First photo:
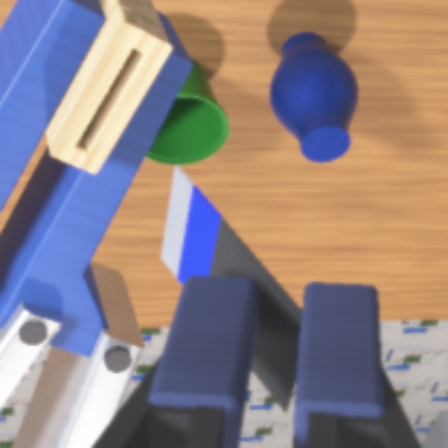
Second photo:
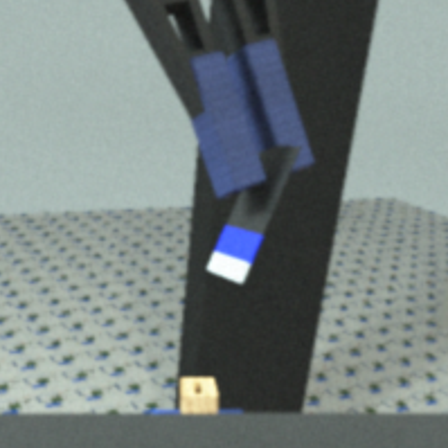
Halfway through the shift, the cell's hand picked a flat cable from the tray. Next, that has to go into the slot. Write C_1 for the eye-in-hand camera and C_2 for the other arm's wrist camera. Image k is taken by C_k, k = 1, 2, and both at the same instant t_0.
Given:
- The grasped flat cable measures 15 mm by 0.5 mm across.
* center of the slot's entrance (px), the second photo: (198, 386)
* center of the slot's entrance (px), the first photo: (110, 101)
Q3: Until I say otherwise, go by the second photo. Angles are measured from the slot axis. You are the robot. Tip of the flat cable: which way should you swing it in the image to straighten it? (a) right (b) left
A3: a
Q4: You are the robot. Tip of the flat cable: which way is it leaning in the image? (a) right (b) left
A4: b
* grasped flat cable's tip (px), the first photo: (169, 213)
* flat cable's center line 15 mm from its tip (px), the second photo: (253, 208)
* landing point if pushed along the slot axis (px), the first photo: (139, 124)
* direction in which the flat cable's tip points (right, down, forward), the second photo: [-0.39, 0.91, 0.15]
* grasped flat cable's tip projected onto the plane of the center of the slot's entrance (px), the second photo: (223, 387)
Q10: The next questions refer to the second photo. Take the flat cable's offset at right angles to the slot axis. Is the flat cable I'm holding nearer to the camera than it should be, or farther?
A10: It's nearer than it should be.
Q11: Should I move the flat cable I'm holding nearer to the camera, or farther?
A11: I should move it farther.
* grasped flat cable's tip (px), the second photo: (224, 275)
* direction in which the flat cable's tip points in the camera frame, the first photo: [-0.57, -0.67, 0.48]
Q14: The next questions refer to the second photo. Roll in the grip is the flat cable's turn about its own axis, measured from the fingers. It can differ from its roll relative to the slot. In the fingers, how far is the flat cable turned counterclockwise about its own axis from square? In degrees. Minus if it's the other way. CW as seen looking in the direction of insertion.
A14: -13
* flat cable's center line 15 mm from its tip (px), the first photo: (234, 291)
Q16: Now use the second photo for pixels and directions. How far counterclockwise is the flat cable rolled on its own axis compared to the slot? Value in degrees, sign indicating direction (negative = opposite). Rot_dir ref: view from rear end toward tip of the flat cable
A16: 27
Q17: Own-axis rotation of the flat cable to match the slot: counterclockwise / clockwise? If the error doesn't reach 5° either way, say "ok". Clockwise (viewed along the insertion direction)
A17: clockwise
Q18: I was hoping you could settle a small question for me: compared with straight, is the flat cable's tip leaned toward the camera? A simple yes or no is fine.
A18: Yes
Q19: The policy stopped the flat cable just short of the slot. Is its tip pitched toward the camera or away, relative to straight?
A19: Its tip is pitched toward the camera.
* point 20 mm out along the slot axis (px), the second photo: (198, 293)
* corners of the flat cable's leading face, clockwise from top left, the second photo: (207, 269), (240, 282), (242, 283), (209, 270)
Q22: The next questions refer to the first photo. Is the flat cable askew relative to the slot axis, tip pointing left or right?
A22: left
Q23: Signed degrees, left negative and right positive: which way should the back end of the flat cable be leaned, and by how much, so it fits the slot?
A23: -17°
